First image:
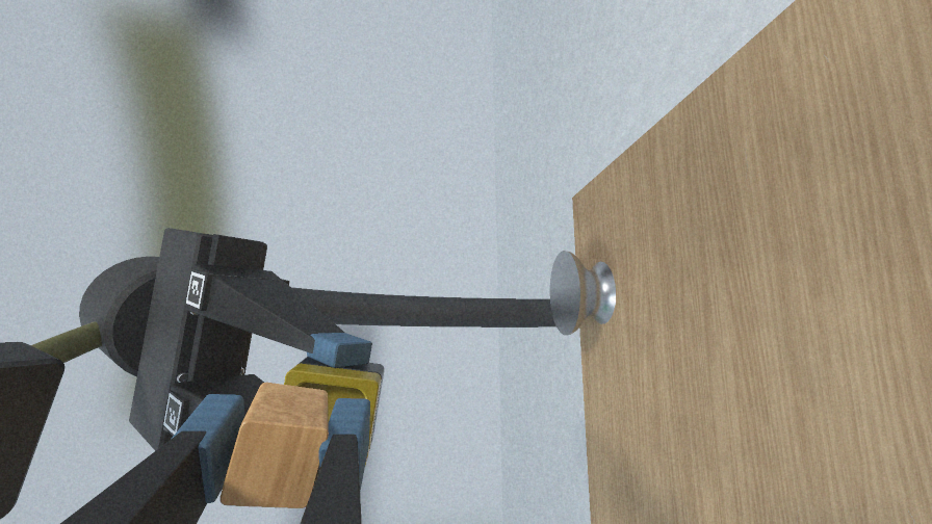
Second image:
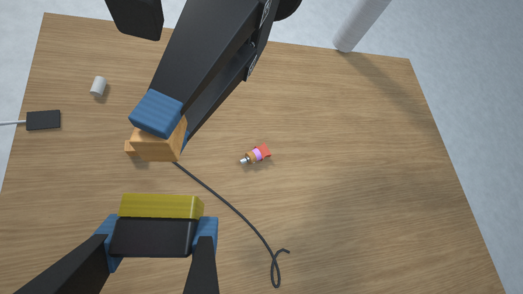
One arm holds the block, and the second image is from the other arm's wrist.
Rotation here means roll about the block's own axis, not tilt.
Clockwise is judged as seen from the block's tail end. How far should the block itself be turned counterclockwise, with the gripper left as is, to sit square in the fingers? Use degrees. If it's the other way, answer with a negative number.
+11

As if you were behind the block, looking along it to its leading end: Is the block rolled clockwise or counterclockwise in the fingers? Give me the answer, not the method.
Clockwise

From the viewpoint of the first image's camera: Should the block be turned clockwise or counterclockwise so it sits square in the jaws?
Counterclockwise
